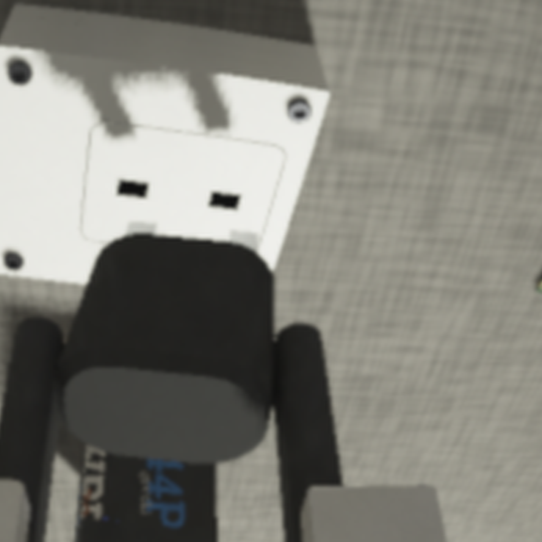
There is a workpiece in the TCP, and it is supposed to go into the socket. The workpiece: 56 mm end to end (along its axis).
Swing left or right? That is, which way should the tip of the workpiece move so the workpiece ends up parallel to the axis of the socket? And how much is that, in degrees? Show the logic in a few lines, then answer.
Tip at (193, 232)
50 mm back along its center line: (164, 393)
If it were straight, that would be at (194, 420)
The difference has a component of 30.4 px left
At about 5.8 px/mm, that's 30.4 / 5.8 = 5.2 mm
Its back end leans asin(5.2 / 50) = 6° that way, so its tip points right
So: Left, 6°
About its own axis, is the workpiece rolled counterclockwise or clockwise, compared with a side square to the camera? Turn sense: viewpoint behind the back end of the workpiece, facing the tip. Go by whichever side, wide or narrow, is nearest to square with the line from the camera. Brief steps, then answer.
Across its tip, its midline runs from (129, 226) to (257, 238)
Square to the camera, that would run from (129, 221) to (256, 244)
So it's rolled about 6° counterclockwise
So: Counterclockwise
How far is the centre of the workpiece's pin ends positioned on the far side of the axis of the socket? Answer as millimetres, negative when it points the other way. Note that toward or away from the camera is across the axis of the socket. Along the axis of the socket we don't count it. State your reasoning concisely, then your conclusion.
Tip at (193, 232), socket at (178, 194)
Gap along the axis ≈ 16.2 mm
Pushed straight in, it lands at (192, 187)
Its miss has a component of 7.4 px toward the camera
Scale that way ≈ 3.35 px/mm
Offset = 7.4 / 3.35 = 2.2 mm
So: -2.2
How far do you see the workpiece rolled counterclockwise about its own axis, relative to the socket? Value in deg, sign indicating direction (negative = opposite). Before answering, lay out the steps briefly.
Across its tip, its midline runs from (129, 226) to (257, 238)
Matched to the socket, that would run from (130, 219) to (256, 245)
So it's rolled about 8° counterclockwise
So: 8
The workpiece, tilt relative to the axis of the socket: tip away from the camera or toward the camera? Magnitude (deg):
Away, 8°
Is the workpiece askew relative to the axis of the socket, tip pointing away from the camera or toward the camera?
Away
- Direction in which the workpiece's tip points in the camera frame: [0.10, -0.60, 0.79]
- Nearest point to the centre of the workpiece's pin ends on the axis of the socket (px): (178, 240)
